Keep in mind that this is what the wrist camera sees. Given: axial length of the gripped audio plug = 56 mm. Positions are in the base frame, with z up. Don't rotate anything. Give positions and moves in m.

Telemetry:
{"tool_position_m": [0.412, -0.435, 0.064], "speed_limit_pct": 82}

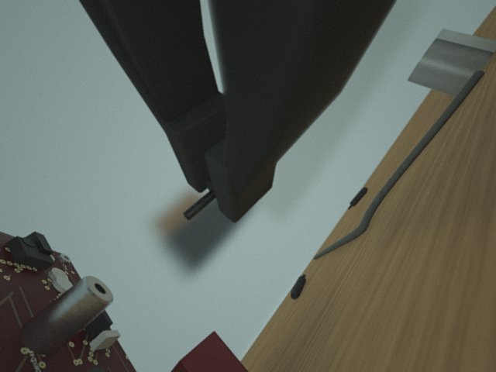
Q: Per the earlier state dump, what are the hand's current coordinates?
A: [0.412, -0.435, 0.064]
